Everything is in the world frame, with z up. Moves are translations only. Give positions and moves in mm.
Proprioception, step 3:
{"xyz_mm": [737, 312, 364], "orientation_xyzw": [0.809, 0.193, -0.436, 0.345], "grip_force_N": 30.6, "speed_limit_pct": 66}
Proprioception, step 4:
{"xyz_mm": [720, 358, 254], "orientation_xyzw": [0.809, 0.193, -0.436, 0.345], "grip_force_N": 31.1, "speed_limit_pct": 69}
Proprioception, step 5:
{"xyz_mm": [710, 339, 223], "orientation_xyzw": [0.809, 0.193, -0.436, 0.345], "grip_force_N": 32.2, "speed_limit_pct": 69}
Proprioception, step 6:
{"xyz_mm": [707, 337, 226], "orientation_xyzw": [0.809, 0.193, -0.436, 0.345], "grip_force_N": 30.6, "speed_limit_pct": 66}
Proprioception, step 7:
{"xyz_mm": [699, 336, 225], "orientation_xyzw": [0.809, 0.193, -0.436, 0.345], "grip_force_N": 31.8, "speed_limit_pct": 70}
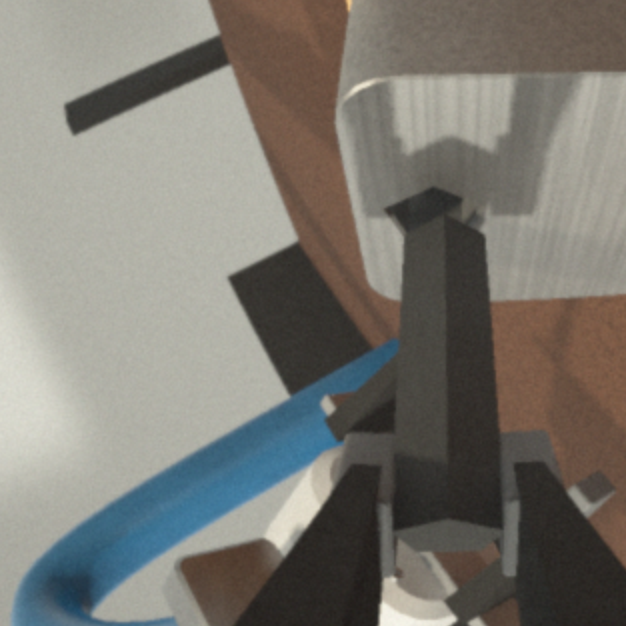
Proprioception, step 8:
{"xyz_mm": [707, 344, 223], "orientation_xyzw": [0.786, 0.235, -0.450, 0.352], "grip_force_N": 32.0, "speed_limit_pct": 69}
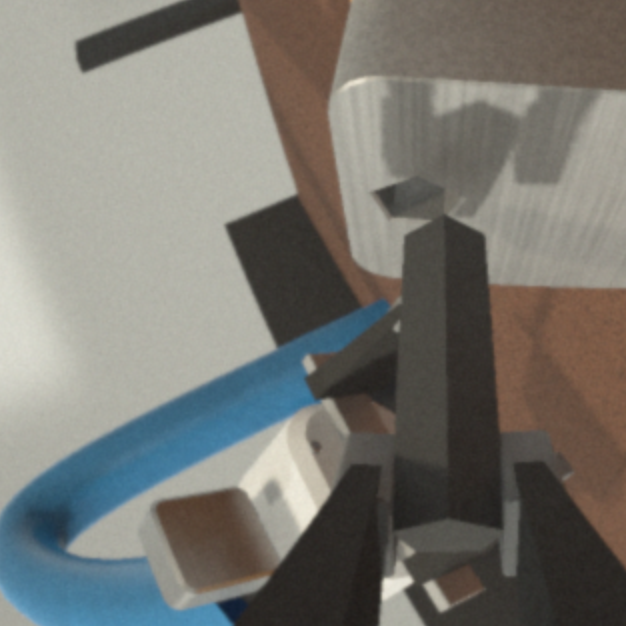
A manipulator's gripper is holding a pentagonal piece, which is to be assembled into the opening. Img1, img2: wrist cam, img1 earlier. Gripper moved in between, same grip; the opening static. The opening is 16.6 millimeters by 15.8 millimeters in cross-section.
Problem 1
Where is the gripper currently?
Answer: [707, 344, 223]
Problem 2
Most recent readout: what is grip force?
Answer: 32.0 N
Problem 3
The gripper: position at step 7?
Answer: [699, 336, 225]
